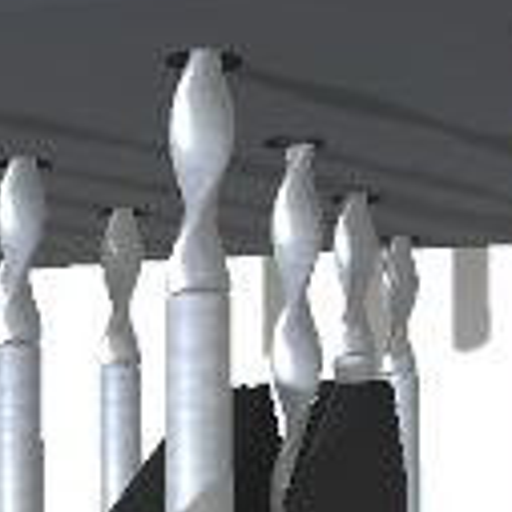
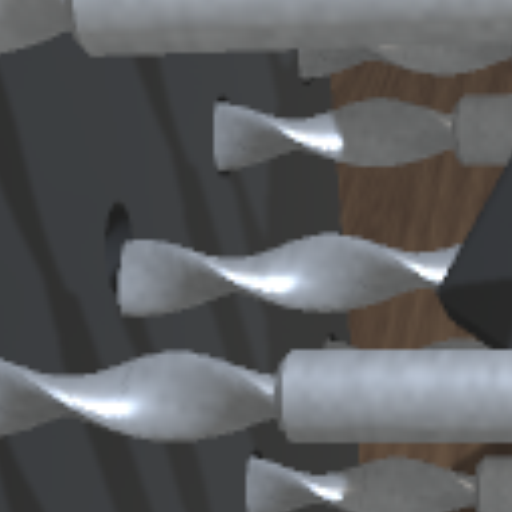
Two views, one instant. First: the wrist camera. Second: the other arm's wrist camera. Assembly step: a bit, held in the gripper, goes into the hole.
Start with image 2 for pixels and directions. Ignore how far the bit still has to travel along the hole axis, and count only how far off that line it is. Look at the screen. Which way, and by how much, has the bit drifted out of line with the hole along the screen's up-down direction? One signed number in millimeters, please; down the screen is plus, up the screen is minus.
+2.0 mm
